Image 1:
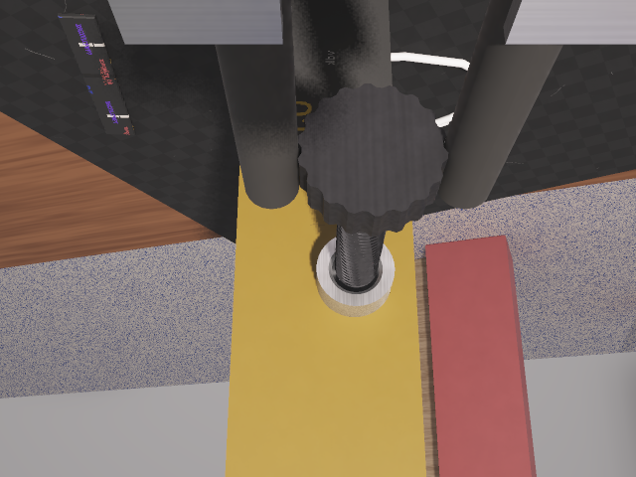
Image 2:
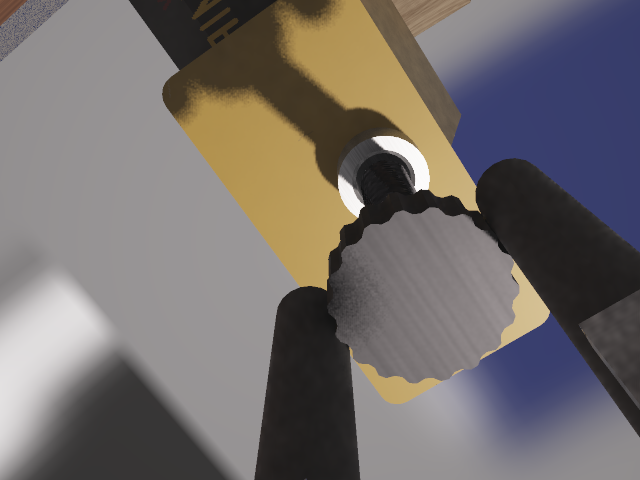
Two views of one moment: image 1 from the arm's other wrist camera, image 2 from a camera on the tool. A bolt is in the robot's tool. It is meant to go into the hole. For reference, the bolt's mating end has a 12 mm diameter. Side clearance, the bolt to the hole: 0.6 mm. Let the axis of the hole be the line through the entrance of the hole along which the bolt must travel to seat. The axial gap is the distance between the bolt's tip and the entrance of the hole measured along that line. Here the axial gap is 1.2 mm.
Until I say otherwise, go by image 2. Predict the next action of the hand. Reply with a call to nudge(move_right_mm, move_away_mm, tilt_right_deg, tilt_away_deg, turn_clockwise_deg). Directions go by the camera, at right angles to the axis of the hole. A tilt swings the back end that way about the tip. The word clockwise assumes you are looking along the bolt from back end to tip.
nudge(-0.1, -0.4, 0, 0, 0)
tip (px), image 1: (356, 268)
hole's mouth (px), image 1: (355, 268)
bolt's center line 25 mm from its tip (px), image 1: (360, 232)
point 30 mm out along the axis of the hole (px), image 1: (361, 225)
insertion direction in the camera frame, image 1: [0.00, 0.38, 0.92]
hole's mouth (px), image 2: (383, 181)
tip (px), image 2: (385, 183)
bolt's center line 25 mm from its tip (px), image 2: (395, 215)
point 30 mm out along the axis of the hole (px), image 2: (396, 219)
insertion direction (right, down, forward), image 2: [0.00, -0.33, 0.94]
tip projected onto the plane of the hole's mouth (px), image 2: (384, 182)
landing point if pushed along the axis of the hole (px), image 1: (355, 269)
